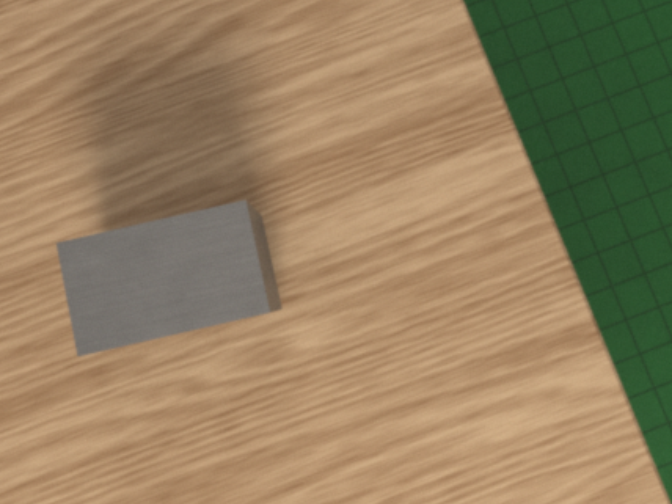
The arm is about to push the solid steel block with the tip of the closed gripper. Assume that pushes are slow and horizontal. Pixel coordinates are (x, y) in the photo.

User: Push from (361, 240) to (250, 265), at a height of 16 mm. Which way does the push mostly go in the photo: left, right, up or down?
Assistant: left

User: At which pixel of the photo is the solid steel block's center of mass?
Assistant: (179, 279)

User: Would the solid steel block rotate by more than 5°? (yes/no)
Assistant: no
